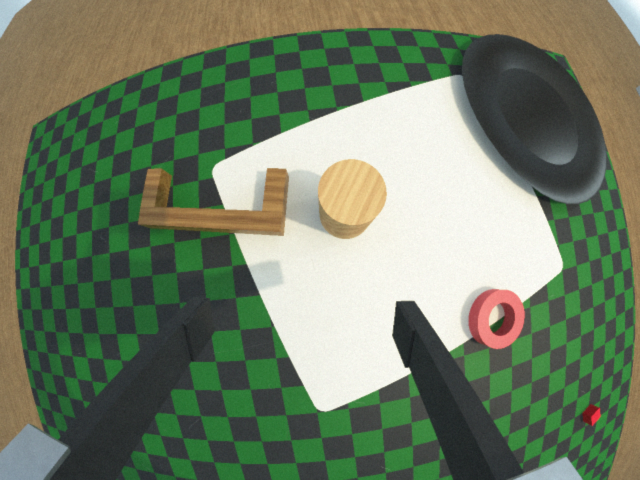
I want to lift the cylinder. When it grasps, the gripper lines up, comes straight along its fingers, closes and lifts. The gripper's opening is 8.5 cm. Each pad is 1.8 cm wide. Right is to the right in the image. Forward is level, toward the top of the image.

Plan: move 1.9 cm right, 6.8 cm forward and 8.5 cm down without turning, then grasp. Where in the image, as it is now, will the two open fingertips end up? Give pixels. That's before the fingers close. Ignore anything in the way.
[279, 213] and [389, 213]

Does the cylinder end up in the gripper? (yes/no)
yes

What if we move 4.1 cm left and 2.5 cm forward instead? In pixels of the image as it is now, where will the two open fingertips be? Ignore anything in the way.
[144, 260] and [305, 265]

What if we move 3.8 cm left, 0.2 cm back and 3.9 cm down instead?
[181, 307] and [314, 313]
